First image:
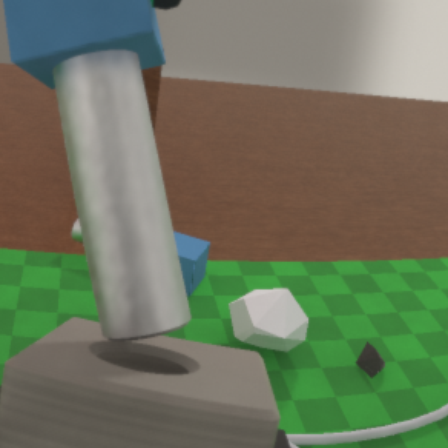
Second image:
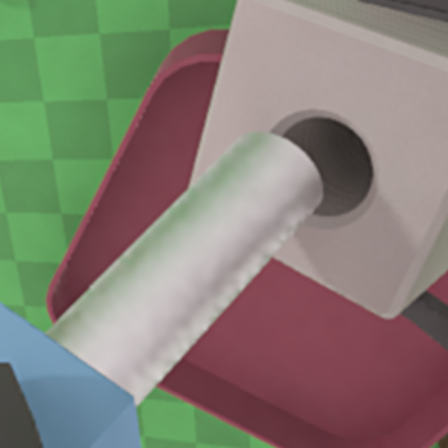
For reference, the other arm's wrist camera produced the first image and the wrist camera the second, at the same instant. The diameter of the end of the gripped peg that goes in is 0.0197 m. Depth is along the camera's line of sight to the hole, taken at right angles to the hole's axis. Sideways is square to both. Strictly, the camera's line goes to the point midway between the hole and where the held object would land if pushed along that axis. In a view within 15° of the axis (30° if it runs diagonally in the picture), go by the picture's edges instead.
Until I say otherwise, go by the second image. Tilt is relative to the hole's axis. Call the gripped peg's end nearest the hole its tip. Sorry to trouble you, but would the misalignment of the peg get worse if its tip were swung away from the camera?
No
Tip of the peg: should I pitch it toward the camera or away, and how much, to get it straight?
Away, 17°
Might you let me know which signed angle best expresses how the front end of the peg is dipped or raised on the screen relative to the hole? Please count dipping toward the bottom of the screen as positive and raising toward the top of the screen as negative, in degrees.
-14°
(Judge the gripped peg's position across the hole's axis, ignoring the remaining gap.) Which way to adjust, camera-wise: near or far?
Near.
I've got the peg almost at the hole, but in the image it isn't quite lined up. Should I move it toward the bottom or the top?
bottom
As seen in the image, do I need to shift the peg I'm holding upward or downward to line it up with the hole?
downward
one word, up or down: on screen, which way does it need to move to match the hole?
down
